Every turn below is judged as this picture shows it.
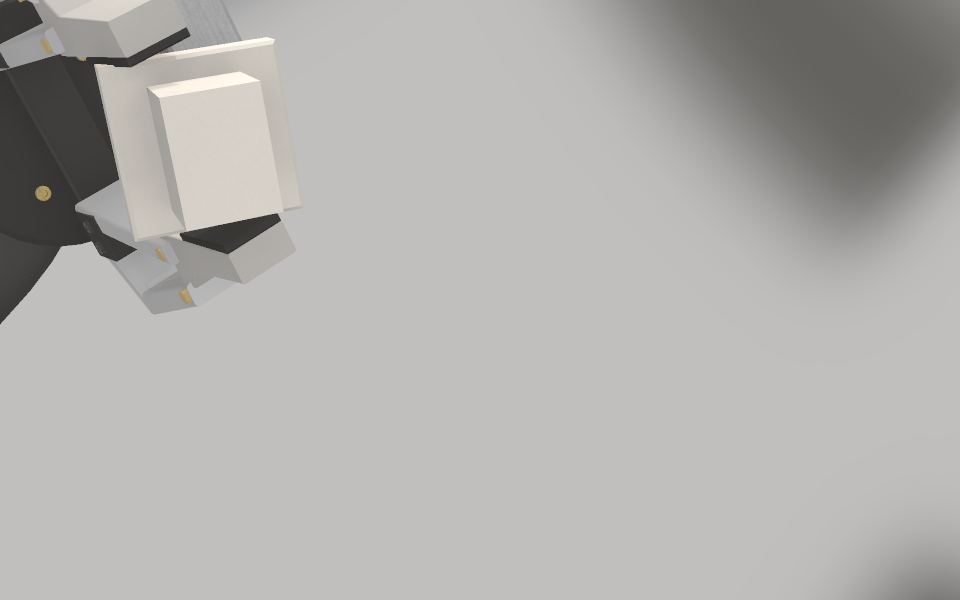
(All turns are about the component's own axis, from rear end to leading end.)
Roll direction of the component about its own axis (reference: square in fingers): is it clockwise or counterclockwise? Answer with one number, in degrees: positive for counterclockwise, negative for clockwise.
-15.8
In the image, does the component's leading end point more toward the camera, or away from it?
Toward
